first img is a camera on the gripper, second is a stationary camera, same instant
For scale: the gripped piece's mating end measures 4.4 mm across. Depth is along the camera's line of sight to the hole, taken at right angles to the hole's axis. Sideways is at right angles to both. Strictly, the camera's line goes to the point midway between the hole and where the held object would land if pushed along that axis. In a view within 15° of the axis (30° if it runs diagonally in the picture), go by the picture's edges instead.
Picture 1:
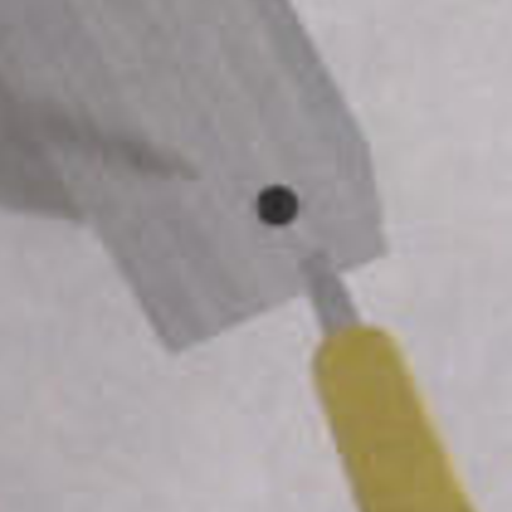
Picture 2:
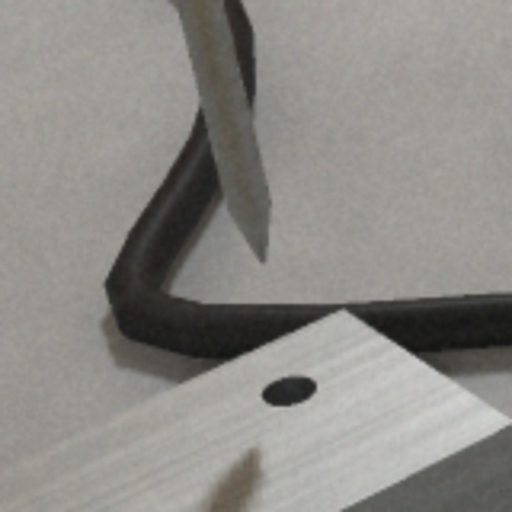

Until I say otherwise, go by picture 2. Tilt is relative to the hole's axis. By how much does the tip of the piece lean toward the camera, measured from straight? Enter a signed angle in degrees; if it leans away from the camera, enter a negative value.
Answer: 6°
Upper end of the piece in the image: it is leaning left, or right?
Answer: left
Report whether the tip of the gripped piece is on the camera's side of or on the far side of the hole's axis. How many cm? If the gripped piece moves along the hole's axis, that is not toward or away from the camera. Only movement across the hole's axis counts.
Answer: 0.36 cm to the far side
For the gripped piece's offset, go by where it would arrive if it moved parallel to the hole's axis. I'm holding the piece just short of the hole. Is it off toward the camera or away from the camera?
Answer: It's off away from the camera.
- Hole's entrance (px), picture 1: (277, 206)
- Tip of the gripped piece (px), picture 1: (309, 247)
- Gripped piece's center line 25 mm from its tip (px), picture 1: (341, 328)
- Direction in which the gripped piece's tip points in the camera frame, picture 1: [-0.21, -0.22, 0.95]
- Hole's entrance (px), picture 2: (289, 391)
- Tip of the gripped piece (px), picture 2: (263, 262)
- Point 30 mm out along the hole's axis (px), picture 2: (244, 138)
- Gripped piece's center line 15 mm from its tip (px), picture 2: (231, 130)
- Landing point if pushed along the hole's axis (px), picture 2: (283, 373)
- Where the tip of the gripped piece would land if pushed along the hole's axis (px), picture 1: (305, 203)
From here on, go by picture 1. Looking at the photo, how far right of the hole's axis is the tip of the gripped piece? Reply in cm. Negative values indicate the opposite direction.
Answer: 0.36
